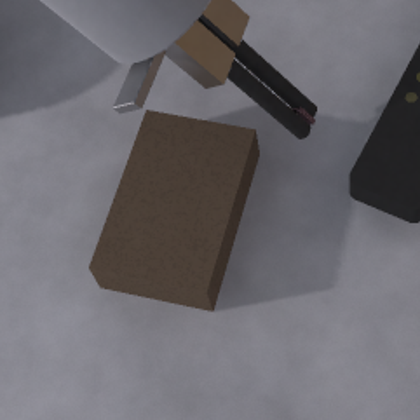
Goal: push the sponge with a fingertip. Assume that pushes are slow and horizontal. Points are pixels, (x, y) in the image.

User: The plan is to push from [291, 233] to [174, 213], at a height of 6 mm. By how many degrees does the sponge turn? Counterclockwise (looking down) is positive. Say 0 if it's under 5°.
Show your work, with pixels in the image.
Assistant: In the image, it goes mostly left.
The center of mass is at [178, 207]. Projected to the push's height, it's at [181, 214].
The push's line passes through the center of mass.
Pushing left, through the center of mass, slides it with almost no turn.
Answer: 0
